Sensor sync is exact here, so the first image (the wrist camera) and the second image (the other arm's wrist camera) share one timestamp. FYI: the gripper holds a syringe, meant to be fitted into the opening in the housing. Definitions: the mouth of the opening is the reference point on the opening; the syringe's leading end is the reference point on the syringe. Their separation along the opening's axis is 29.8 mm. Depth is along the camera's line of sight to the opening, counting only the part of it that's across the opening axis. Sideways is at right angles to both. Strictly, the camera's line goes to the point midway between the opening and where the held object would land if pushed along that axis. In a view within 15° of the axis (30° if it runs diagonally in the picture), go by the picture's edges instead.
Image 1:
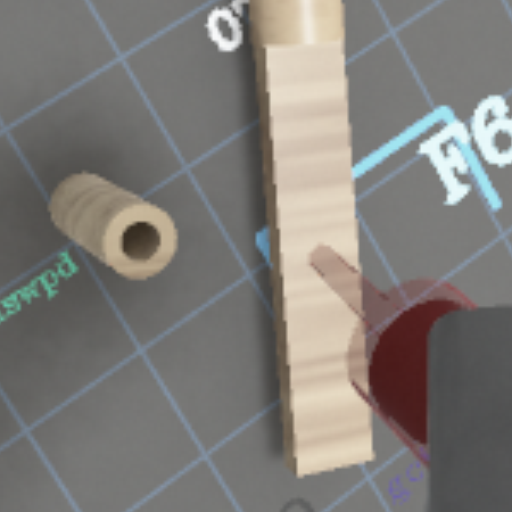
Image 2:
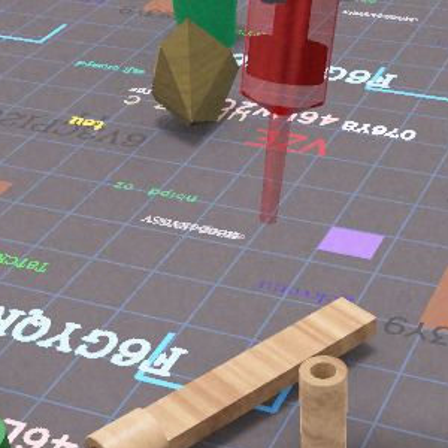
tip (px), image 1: (320, 256)
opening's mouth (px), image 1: (140, 241)
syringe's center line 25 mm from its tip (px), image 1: (414, 347)
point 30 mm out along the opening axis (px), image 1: (204, 281)
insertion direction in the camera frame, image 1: [-0.42, -0.01, 0.91]
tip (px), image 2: (267, 221)
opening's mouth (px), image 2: (323, 370)
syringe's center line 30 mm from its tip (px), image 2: (286, 65)
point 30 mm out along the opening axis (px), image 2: (322, 248)
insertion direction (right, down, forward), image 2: [0.03, 0.74, 0.67]
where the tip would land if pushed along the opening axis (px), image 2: (273, 340)
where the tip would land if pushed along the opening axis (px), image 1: (245, 221)

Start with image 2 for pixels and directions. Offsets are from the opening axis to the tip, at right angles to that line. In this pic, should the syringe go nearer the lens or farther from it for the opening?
Nearer

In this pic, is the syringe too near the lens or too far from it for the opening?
Too far

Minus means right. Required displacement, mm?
-10.5 mm

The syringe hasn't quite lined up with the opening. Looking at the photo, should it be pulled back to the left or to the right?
It should be pulled back to the right.

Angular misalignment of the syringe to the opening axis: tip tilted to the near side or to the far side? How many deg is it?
near side, 13°

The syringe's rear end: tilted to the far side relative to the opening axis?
yes

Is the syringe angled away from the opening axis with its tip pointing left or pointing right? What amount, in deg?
left, 9°

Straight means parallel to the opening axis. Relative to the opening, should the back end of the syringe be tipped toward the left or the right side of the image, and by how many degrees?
Toward the left side, 9 degrees
